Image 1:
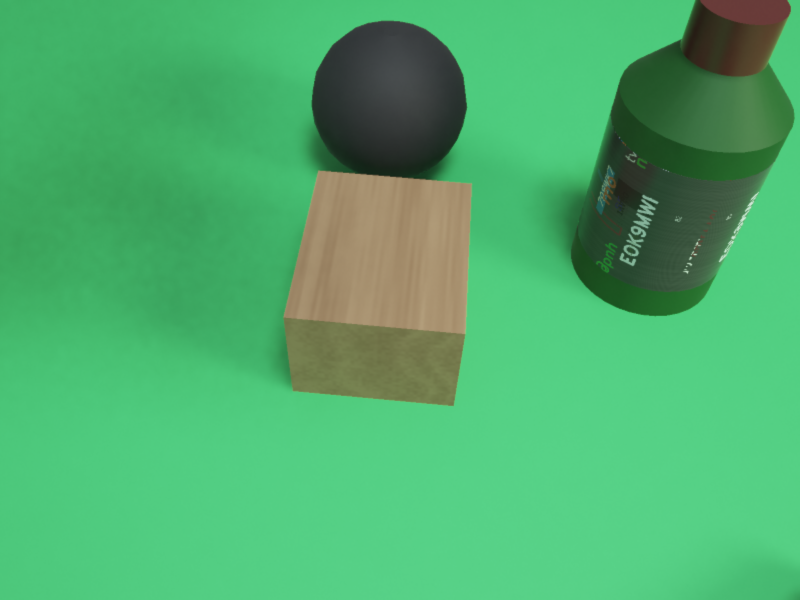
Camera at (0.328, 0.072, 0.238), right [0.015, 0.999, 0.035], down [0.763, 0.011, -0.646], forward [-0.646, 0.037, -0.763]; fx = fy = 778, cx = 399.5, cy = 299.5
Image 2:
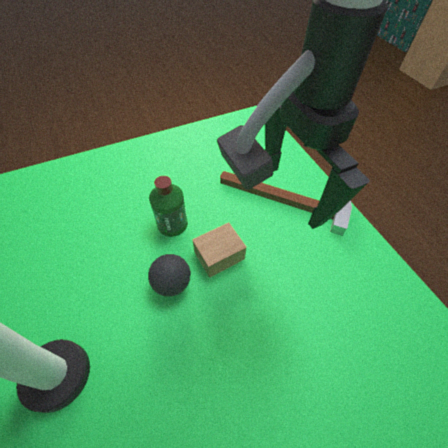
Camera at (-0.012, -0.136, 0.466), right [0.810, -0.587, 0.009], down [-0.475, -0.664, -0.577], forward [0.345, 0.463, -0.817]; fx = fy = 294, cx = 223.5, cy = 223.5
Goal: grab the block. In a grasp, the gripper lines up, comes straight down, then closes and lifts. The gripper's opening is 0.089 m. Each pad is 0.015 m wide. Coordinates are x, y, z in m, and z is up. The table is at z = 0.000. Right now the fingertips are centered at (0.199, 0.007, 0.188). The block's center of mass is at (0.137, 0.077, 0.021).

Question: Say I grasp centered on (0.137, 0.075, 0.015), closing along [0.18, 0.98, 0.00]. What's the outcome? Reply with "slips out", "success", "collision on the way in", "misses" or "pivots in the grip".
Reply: success
